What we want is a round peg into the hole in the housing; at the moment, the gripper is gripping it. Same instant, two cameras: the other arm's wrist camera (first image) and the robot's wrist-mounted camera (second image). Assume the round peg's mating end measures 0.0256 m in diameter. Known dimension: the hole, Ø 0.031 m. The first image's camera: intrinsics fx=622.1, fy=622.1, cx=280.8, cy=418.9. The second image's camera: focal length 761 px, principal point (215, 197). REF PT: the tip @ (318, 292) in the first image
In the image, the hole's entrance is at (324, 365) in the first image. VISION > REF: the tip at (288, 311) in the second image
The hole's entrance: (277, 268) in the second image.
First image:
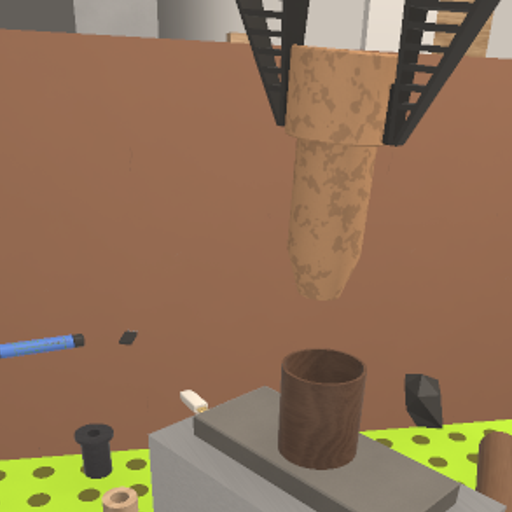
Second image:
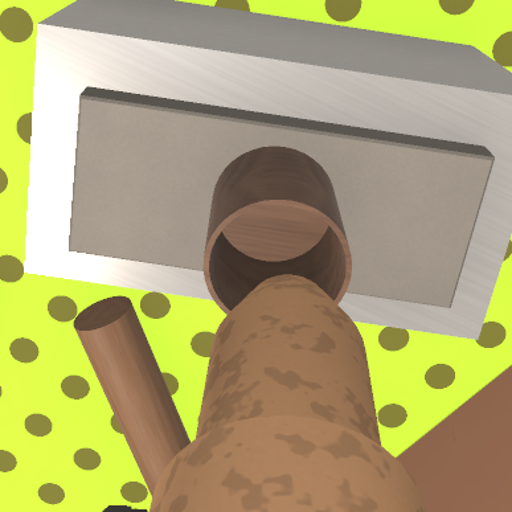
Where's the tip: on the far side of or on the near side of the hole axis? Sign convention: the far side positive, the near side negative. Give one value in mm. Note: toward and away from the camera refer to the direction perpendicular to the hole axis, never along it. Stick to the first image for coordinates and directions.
-5.4
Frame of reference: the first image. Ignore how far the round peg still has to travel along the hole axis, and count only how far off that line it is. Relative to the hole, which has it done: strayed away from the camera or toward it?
toward
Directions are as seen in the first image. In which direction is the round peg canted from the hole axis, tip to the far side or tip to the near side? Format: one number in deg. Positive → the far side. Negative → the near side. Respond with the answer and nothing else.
1
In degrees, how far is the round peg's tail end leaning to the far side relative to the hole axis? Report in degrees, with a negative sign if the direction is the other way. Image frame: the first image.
-1
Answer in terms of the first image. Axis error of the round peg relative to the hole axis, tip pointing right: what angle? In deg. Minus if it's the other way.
-2
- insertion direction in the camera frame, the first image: [-0.05, 0.86, 0.50]
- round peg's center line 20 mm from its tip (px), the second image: (287, 375)
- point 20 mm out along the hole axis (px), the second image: (279, 313)
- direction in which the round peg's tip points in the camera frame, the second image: [0.09, -0.37, 0.92]
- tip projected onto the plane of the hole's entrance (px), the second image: (282, 240)
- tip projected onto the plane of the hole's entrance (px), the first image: (312, 370)
